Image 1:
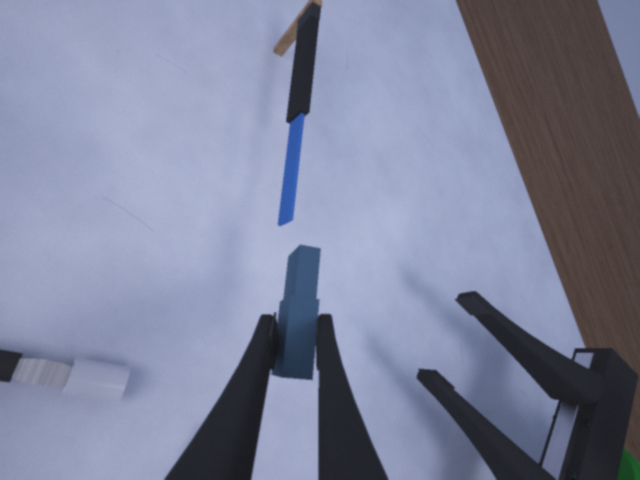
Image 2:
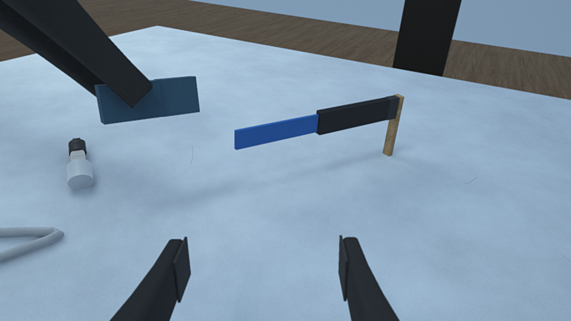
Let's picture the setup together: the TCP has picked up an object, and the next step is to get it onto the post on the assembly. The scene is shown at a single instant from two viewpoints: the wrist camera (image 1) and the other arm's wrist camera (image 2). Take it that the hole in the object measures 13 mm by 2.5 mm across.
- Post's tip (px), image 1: (285, 223)
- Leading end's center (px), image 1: (303, 252)
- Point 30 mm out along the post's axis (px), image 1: (278, 281)
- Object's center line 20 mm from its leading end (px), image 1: (298, 299)
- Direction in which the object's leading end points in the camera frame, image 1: [0.09, -0.95, 0.30]
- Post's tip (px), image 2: (234, 140)
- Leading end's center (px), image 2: (195, 93)
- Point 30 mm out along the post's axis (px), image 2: (187, 150)
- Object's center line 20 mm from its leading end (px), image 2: (159, 97)
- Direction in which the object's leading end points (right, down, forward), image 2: [0.85, -0.19, 0.49]
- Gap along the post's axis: 21.6 mm
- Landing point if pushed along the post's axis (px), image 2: (230, 88)
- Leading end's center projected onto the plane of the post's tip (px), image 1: (308, 204)
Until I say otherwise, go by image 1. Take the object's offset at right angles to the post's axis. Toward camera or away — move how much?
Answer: 29.5 mm away from the camera.
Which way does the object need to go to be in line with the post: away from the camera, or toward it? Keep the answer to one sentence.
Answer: It needs to go away from the camera.
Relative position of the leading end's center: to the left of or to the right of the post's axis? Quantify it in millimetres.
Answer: 10.0 mm right
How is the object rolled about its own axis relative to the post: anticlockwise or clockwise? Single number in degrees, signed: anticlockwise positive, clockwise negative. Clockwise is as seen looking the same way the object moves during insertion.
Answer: 15.9
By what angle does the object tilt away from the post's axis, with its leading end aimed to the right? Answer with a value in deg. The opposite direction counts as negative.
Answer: 0.2
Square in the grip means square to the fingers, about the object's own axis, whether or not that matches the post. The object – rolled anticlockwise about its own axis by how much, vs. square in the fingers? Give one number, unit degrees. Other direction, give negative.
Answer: -18.8
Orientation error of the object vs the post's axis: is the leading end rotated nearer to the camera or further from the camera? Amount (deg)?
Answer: 1.6° further
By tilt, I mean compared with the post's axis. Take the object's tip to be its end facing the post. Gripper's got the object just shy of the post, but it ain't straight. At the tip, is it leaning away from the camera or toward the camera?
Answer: Away
